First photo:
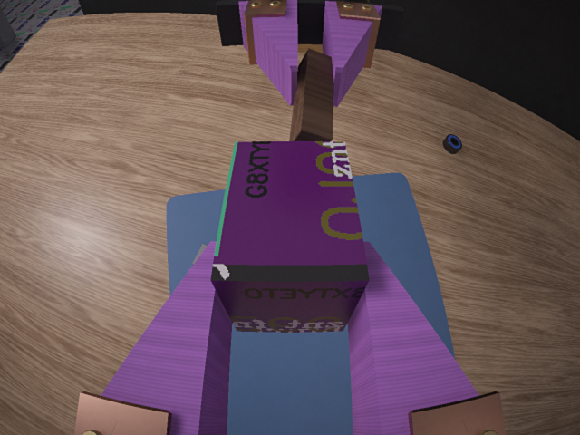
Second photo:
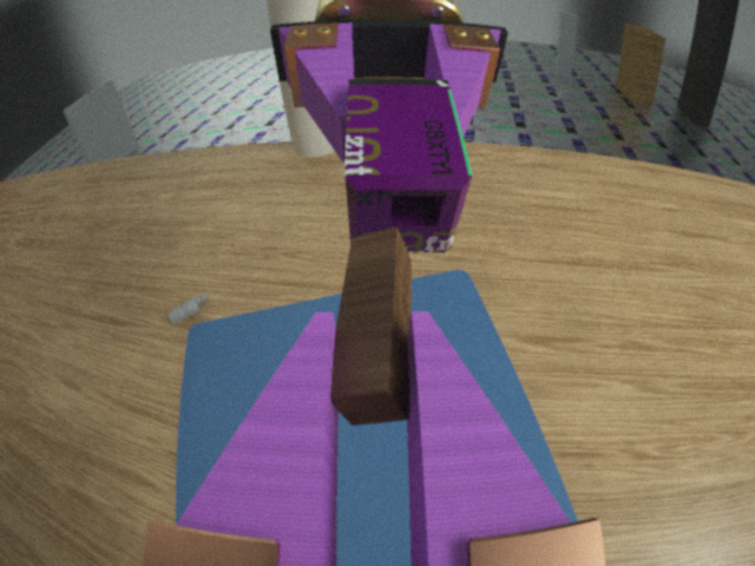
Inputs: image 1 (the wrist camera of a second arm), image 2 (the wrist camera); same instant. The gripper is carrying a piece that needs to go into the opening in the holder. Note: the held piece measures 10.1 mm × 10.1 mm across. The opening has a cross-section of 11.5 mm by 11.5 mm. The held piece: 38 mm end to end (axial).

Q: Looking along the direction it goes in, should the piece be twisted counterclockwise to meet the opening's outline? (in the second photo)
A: No.
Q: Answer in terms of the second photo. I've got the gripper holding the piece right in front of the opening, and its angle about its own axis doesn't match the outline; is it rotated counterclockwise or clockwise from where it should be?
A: It's rotated 22° counterclockwise from where it should be.
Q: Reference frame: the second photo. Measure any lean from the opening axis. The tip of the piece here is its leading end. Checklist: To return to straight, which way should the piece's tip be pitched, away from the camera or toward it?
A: The tip should be pitched 18° toward the camera.
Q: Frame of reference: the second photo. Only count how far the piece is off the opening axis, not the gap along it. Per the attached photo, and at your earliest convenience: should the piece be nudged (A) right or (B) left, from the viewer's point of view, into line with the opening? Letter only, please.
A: A
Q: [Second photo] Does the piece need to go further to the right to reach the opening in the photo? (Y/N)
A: Y
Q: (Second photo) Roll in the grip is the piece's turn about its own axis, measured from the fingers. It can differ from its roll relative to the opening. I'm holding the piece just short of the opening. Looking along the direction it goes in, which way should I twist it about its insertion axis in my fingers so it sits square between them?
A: Clockwise
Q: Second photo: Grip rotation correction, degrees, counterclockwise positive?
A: -21°
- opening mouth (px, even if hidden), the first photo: [282, 165]
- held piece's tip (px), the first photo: [310, 144]
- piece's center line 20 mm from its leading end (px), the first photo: [313, 96]
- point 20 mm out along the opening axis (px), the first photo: [283, 124]
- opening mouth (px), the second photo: [416, 211]
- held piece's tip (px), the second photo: [382, 249]
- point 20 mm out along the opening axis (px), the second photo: [423, 289]
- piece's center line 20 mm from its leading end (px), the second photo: [376, 319]
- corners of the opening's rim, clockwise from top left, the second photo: [392, 195], [444, 195], [437, 226], [390, 226]
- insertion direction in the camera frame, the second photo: [-0.03, -0.88, 0.47]
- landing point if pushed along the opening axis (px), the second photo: [380, 212]
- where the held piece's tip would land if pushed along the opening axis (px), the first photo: [311, 166]
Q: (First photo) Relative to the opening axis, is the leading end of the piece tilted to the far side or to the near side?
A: far side
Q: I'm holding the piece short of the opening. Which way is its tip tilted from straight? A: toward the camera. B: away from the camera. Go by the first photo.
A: B
